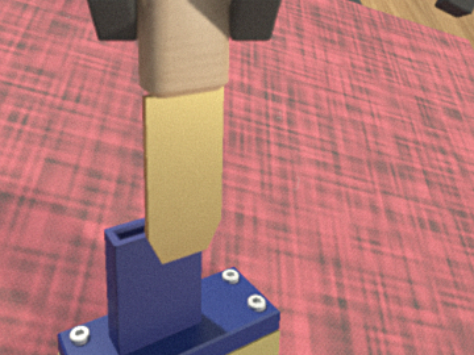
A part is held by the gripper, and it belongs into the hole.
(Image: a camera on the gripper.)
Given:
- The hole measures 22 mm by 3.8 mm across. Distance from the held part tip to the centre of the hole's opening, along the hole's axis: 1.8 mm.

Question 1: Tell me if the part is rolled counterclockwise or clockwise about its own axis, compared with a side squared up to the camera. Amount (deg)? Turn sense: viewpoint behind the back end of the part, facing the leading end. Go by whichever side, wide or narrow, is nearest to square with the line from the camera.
Counterclockwise, 28°
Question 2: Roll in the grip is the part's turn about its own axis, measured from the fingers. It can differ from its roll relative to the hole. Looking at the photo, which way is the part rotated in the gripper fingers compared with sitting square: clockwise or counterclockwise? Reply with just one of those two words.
counterclockwise
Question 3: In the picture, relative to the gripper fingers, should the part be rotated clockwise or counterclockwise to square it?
It should be rotated clockwise.
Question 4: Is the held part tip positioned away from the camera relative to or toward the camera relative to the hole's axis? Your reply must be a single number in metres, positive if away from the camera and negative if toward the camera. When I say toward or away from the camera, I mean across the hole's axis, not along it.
-0.0172
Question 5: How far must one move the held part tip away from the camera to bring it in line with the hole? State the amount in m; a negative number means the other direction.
0.0172
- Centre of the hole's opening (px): [154, 224]
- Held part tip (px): [184, 255]
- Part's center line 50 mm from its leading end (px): [184, 63]
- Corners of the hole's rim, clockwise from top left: [115, 231], [184, 211], [190, 217], [120, 238]
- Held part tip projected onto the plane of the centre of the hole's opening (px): [184, 261]
